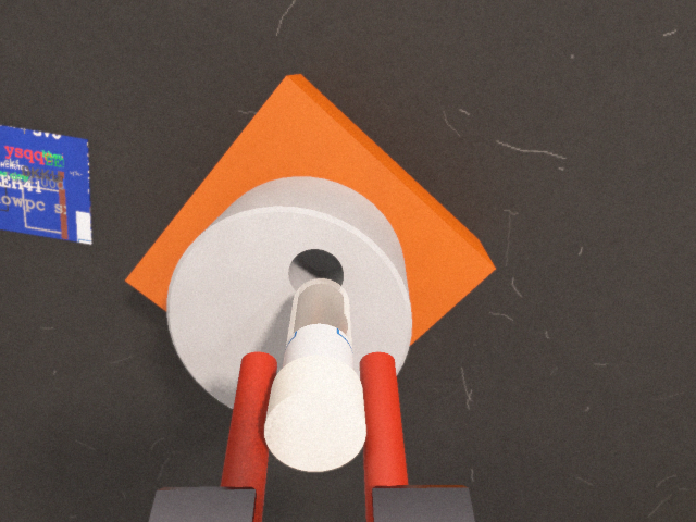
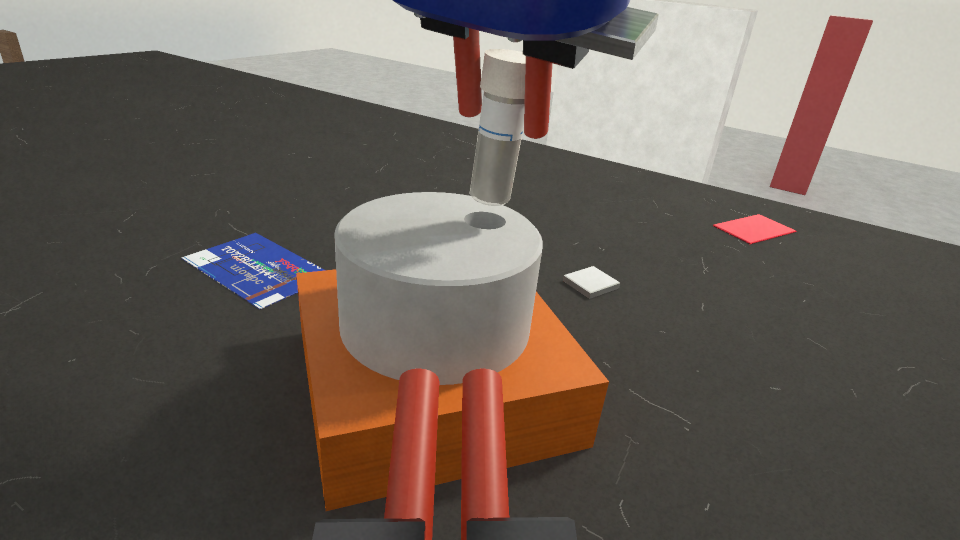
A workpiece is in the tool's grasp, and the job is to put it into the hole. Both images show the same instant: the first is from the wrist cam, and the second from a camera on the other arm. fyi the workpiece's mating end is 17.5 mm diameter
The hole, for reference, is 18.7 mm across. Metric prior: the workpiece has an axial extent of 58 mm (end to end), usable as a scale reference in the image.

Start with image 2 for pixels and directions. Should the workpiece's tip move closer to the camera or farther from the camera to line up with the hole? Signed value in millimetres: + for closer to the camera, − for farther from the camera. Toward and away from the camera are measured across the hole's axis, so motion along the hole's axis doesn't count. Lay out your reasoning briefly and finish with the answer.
Image 2: tip at (489, 197), hole at (484, 220)
Image 1: tip at (321, 302), hole at (316, 275)
Let g be the gap along the axis, d the offset away from image 2's camera, and s the offset to the right in image 2
s ≈ 1.1 mm
In image 2 it looks 9.8 mm out along the axis: 0.91 g + 0.41 d = 9.8
In image 1 it looks 7.8 mm out along the axis: 0.41 g - 0.68 d - 0.61 s = 7.8
Solving: g = 12.9 mm, d = -4.7 mm
Answer: -4.7
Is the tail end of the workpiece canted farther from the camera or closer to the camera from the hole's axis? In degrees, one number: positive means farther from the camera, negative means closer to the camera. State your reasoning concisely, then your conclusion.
If it were straight, the workpiece would be seen about 68° from end-on
It's seen about 65° from end-on
Its tail end leans 68 - 65 = 3° closer to the camera, so its tip points farther from the camera
Answer: -3
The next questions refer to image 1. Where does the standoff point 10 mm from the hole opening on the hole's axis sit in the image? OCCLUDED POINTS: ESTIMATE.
(312, 287)
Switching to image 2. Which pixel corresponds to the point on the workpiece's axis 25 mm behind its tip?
(498, 141)
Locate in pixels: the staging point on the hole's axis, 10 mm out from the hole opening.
(486, 199)
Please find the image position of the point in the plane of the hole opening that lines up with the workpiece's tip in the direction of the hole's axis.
(487, 224)
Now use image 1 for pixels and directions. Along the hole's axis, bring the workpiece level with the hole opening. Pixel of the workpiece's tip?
(325, 285)
